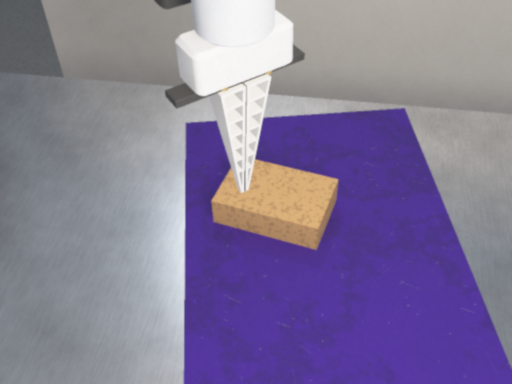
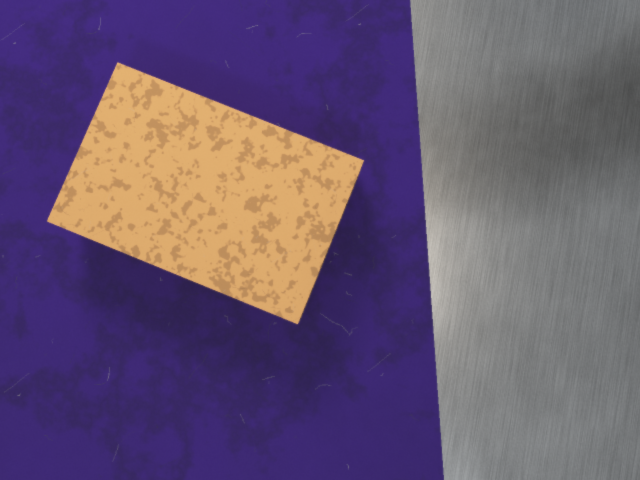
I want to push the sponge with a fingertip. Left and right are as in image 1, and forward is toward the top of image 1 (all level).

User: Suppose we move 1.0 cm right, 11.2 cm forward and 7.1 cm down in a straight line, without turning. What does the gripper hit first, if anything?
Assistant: Nothing
